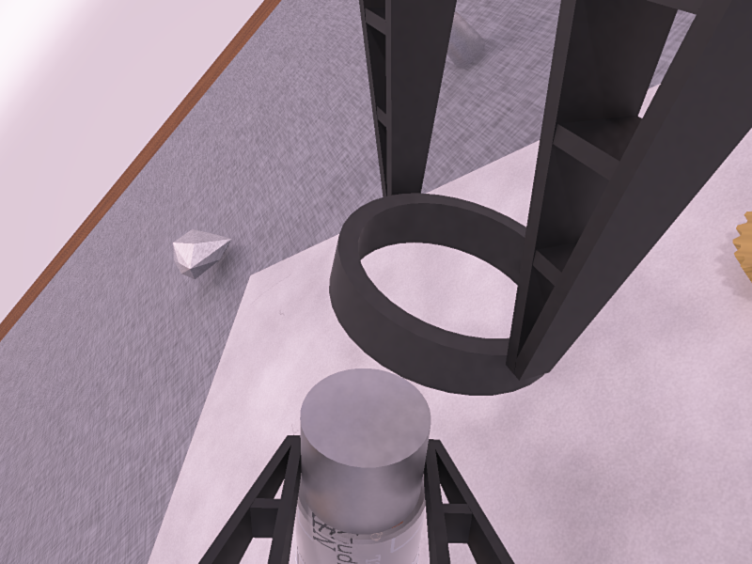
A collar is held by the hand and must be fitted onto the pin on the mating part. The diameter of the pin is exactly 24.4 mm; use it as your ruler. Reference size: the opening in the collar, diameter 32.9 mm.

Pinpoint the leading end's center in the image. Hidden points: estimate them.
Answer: (445, 303)

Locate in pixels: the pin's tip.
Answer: (365, 413)

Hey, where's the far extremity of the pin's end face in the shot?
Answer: (373, 368)

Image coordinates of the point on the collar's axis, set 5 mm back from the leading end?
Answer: (453, 280)

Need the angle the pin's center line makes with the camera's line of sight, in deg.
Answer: 42 deg

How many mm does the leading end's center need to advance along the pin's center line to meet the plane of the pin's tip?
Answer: 25.1 mm

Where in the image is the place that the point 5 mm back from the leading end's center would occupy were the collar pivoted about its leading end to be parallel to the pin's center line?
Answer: (448, 278)

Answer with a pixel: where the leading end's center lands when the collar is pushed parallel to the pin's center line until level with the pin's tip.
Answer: (429, 408)

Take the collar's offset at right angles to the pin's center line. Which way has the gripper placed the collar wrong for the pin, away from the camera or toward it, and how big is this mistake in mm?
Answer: Away from the camera, 3.1 mm.

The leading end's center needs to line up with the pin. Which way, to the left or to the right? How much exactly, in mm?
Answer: left, 11.8 mm

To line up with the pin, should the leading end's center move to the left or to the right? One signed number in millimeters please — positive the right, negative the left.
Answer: -11.8

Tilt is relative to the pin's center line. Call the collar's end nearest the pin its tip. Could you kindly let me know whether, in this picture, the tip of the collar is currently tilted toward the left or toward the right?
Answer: The tip is tilted toward the left.

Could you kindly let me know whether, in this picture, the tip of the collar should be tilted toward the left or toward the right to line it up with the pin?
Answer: The tip should be tilted toward the right.

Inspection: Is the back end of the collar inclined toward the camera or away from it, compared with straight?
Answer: The back end is inclined 3° toward the camera.

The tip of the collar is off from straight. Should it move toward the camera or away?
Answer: toward
